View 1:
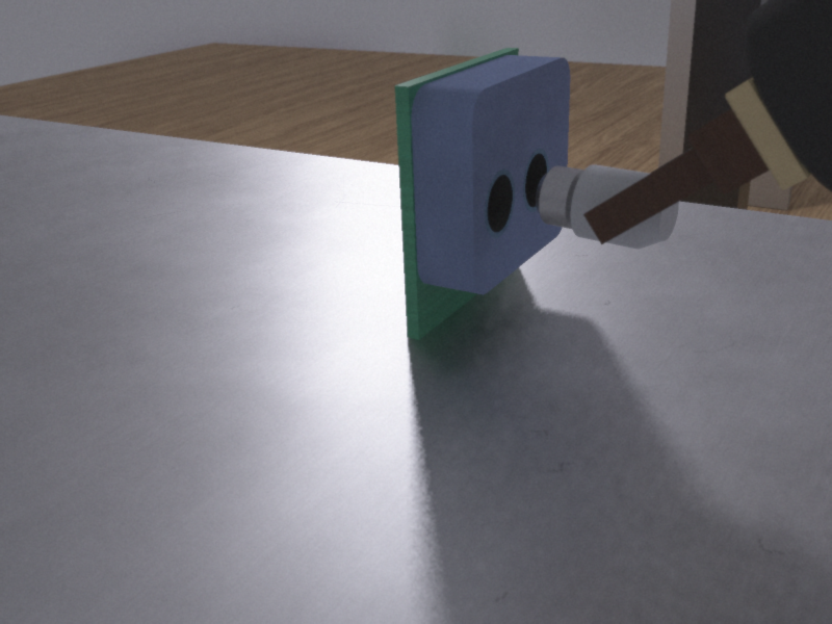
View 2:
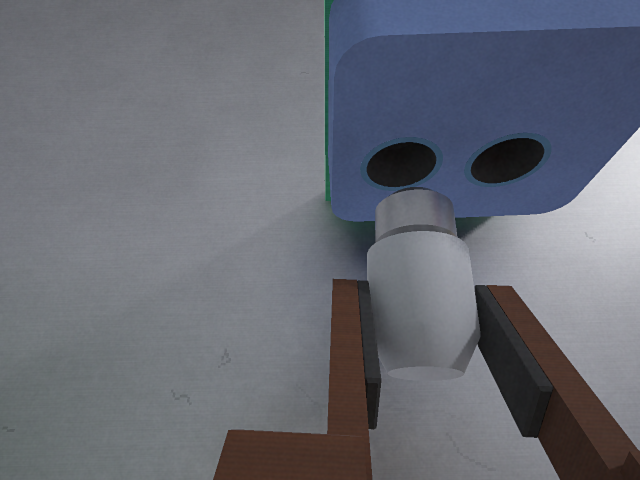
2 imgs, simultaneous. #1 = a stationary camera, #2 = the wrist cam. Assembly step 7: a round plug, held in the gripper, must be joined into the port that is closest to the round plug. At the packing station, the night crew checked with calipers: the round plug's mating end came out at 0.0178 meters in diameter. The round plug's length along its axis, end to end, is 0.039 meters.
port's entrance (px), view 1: (500, 203)
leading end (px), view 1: (545, 193)
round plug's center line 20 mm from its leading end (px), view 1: (606, 204)
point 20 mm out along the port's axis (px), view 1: (559, 211)
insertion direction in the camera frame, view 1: [-0.86, -0.18, 0.48]
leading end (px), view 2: (412, 202)
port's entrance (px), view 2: (401, 166)
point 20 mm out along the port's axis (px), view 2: (412, 230)
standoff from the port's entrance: 15.3 mm
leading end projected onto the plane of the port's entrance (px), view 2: (403, 152)
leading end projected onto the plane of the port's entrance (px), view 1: (499, 187)

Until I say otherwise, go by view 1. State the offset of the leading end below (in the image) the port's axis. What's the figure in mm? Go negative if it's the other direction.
-4.9

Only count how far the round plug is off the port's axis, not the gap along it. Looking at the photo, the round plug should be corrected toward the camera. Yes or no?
No

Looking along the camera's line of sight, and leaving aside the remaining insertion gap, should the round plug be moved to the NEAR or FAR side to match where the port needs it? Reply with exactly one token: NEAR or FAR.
FAR

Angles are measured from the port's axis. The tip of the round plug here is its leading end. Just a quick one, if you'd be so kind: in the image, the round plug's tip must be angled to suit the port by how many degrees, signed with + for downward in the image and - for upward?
+3°

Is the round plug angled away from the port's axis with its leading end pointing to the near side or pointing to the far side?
far side

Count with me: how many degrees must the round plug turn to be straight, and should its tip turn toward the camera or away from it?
4 degrees, toward the camera.
